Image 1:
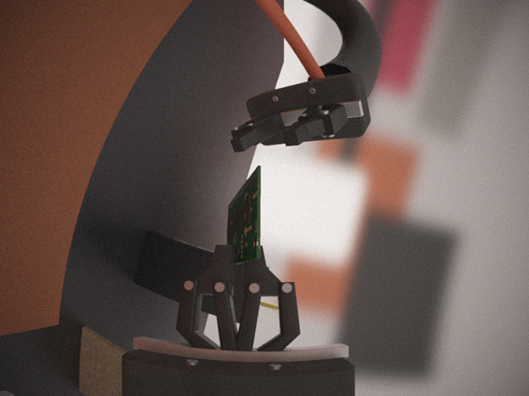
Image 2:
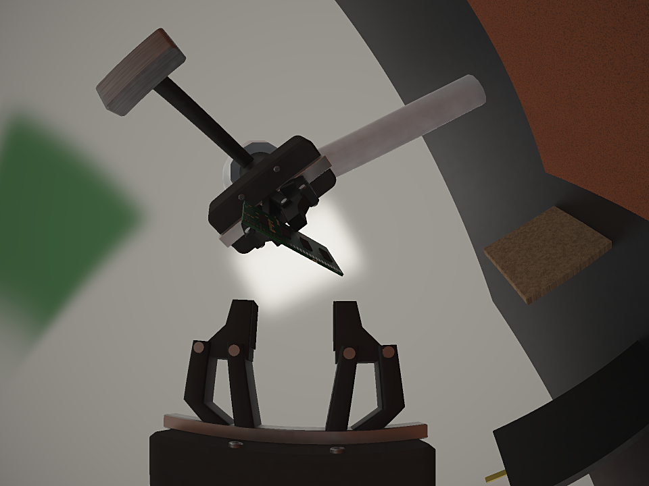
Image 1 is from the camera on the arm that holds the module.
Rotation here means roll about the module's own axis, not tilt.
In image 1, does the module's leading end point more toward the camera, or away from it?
Away
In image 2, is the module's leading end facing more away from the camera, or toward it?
Toward
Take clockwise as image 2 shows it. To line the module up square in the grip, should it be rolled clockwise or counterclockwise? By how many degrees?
20° clockwise
